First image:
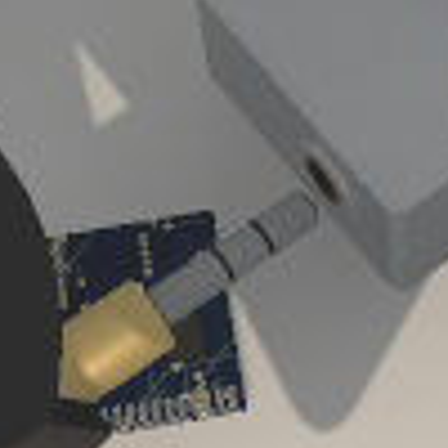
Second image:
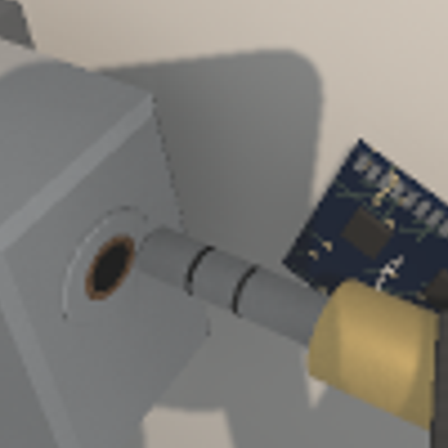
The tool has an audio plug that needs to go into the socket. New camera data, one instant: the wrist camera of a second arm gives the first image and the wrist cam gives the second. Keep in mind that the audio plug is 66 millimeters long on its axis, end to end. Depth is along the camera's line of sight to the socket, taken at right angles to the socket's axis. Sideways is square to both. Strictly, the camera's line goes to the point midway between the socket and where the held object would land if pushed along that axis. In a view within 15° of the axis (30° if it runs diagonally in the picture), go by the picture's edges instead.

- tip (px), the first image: [310, 204]
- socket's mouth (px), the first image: [322, 180]
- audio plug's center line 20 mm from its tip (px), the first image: [205, 276]
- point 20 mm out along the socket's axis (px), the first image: [216, 252]
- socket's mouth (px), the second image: [110, 267]
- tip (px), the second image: [149, 247]
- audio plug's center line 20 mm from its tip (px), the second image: [269, 299]
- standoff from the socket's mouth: 3 mm
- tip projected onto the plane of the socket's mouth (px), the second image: [134, 240]
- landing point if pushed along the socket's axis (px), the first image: [324, 195]
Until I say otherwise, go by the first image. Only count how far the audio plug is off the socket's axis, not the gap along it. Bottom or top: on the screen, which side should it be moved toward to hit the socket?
top
